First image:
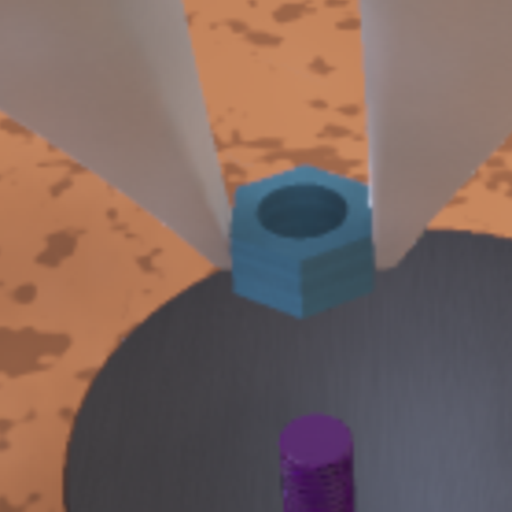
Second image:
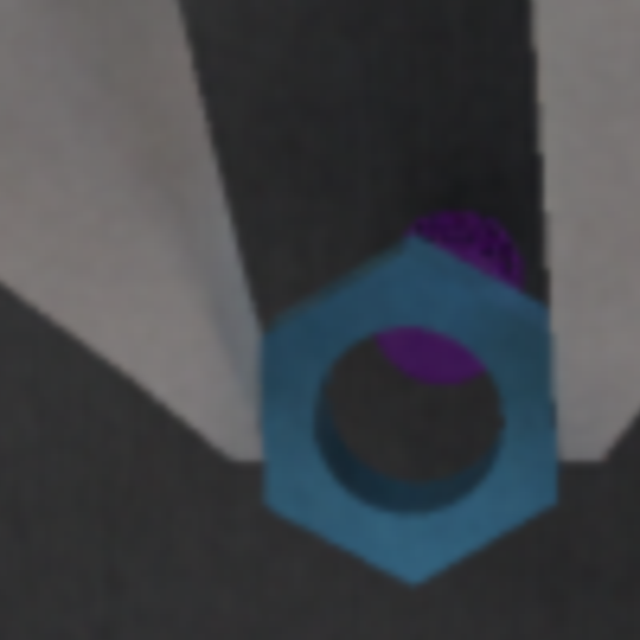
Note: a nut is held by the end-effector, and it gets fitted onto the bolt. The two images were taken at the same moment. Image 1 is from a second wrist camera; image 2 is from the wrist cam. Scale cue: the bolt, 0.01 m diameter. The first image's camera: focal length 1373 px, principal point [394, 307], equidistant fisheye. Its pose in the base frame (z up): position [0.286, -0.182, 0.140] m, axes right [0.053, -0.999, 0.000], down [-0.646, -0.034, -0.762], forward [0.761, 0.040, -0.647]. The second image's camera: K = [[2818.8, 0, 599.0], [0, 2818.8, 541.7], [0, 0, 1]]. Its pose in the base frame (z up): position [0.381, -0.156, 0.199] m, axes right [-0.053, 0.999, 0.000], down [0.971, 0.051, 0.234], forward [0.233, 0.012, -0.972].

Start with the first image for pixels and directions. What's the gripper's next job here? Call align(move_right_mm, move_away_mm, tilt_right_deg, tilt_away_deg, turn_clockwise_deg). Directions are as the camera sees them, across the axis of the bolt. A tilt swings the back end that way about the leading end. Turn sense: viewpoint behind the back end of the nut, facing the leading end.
align(0.1, -0.1, 0, 0, 0)
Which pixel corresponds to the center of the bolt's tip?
[315, 438]
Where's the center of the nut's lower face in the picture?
[305, 269]
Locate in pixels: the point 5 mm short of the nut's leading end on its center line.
[303, 235]
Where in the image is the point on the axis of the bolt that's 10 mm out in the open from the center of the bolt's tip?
[312, 382]
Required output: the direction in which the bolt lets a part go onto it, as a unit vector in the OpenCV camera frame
[0.00, 0.76, 0.65]
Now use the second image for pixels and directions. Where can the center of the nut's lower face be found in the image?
[418, 393]
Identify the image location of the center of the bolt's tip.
[442, 315]
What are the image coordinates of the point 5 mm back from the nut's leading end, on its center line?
[412, 409]
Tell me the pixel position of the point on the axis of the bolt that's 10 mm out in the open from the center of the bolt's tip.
[434, 339]
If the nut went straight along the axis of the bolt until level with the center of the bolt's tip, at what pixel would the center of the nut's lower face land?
[444, 317]
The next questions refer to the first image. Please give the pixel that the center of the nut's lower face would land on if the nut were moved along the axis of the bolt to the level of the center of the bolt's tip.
[314, 437]
